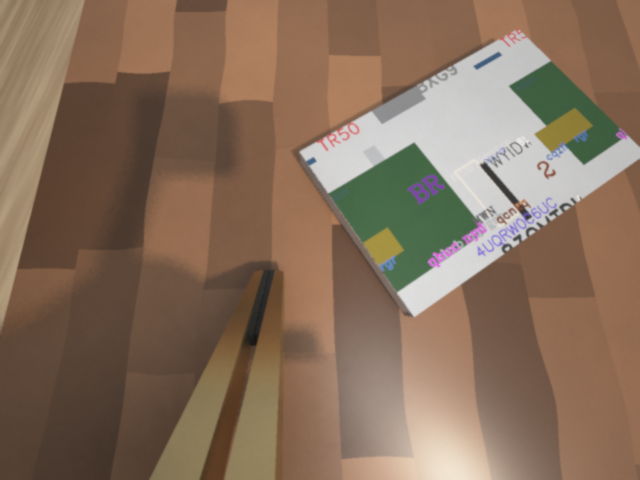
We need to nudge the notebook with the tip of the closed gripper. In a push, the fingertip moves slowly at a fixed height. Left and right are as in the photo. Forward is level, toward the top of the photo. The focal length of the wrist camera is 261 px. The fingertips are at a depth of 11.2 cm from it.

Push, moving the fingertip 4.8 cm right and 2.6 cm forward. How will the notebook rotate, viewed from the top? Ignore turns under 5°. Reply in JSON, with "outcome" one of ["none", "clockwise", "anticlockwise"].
{"outcome": "none"}

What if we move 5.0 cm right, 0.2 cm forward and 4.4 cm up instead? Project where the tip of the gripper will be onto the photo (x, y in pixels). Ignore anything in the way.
(428, 251)

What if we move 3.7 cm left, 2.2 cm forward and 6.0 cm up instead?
(59, 147)

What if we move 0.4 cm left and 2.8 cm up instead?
(243, 266)
